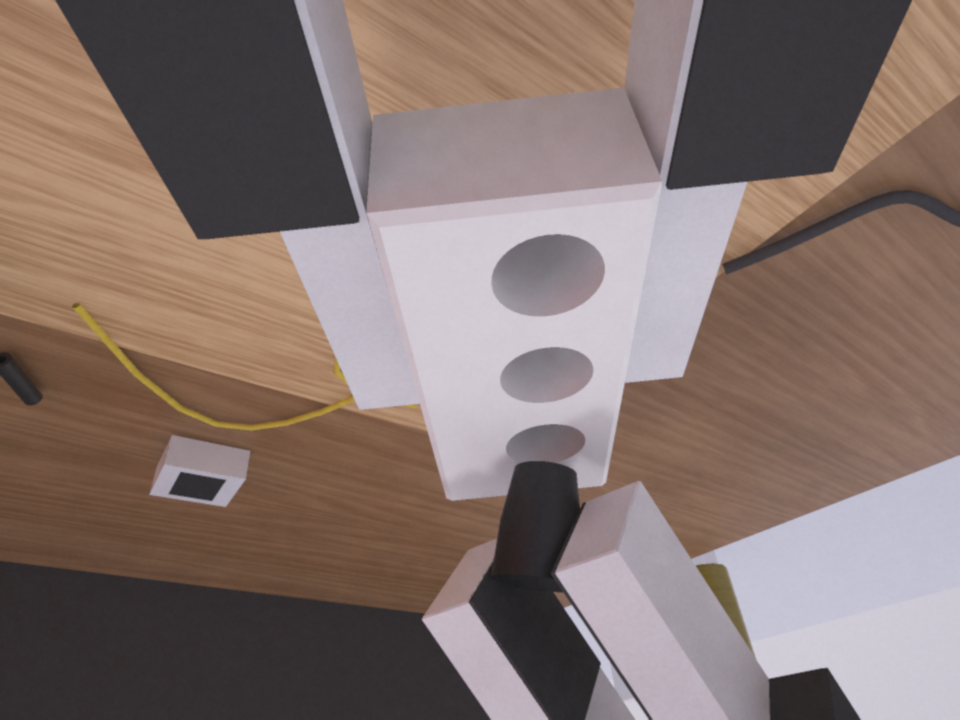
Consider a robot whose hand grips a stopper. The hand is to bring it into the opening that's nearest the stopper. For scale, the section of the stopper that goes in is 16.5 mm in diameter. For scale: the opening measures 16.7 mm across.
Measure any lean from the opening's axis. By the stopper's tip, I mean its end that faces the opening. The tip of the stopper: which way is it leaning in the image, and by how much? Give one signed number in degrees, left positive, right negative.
-13°
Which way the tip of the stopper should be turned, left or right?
It should be turned to the left.
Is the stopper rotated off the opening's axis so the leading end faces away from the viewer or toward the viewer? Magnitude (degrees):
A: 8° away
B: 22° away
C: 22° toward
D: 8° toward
D
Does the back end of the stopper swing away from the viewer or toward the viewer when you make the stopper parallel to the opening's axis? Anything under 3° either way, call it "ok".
toward
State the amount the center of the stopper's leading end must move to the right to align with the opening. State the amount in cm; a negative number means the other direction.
0.08
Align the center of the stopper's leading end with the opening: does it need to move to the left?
no
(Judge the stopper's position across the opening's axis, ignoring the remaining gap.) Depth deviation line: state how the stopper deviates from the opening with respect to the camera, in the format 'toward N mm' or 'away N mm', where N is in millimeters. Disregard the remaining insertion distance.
away 3.2 mm
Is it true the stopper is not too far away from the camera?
No
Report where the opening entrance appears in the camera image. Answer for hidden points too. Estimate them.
(545, 445)
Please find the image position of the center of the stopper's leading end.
(545, 471)
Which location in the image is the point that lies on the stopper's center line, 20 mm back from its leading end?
(536, 570)
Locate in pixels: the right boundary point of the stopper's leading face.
(576, 474)
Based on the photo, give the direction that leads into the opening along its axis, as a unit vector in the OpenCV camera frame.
[-0.07, -0.79, 0.61]
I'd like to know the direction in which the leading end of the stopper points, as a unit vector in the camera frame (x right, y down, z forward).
[0.13, -0.88, 0.46]
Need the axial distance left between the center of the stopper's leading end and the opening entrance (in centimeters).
0.43 cm
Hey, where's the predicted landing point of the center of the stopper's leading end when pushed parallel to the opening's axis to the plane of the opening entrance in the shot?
(542, 453)
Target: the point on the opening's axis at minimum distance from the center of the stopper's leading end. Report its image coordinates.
(548, 463)
